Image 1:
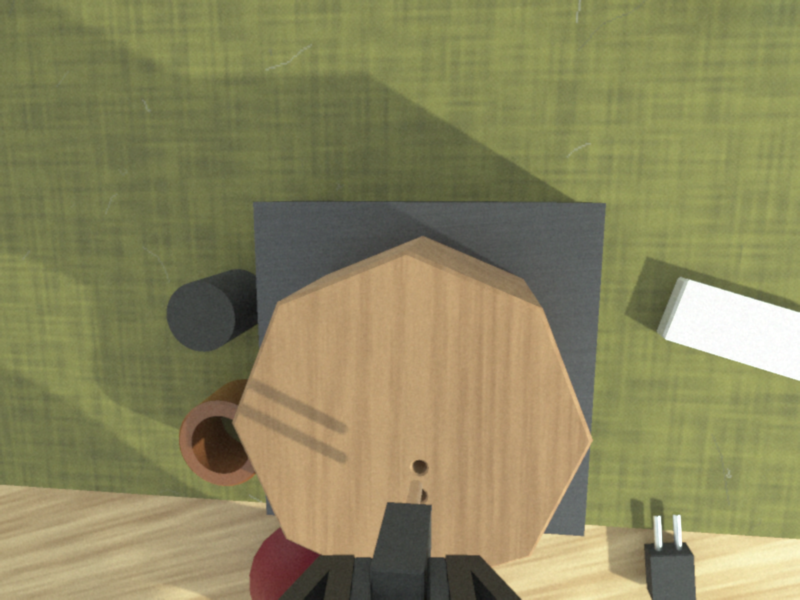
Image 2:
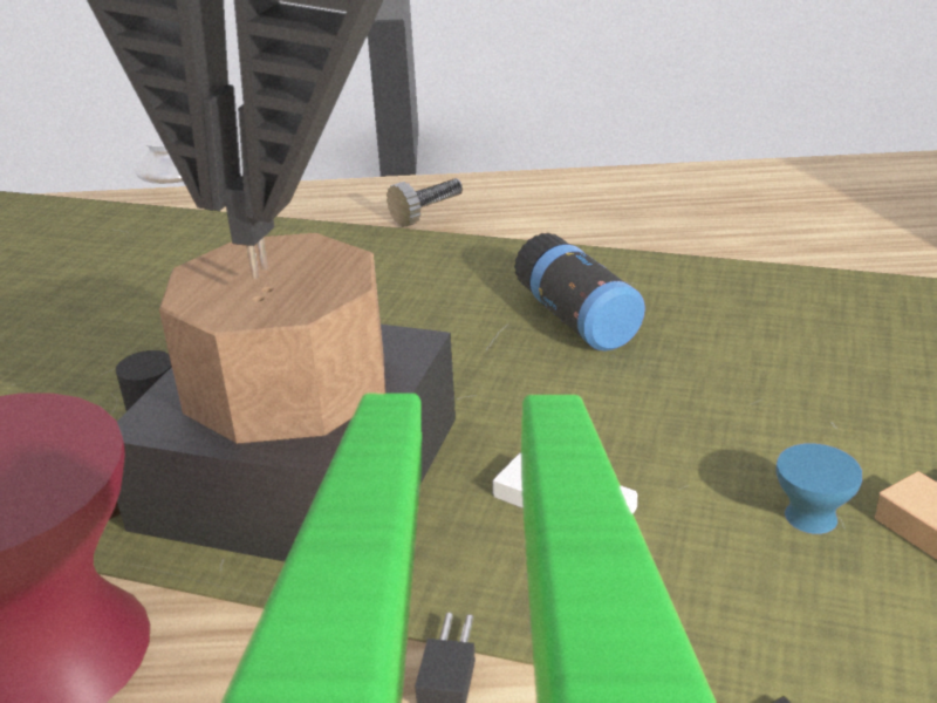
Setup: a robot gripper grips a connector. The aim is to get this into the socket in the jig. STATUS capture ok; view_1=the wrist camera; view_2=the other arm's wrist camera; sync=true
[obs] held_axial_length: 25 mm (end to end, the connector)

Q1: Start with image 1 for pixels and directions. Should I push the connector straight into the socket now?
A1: Yes. It's lined up and straight, so guide it straight in.
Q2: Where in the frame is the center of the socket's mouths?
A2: (419, 481)
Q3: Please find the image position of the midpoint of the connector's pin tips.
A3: (415, 500)
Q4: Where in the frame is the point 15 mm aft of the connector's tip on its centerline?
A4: (405, 561)
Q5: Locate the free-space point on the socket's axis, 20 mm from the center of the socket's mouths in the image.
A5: (406, 556)
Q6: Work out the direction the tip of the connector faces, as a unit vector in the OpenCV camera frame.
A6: [0.12, -0.18, 0.98]
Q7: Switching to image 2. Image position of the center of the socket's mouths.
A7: (263, 294)
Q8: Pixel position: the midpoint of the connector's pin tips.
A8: (259, 272)
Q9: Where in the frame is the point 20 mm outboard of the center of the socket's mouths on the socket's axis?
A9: (251, 223)
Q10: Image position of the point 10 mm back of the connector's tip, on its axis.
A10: (254, 237)
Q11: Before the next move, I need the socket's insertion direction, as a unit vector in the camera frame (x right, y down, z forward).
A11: [0.04, 0.85, 0.52]
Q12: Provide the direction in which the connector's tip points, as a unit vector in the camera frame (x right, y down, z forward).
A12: [0.04, 0.85, 0.52]
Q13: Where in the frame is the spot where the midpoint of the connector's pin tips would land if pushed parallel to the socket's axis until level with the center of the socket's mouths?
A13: (263, 294)
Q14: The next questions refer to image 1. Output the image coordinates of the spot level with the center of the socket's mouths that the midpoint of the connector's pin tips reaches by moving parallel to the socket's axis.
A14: (419, 481)
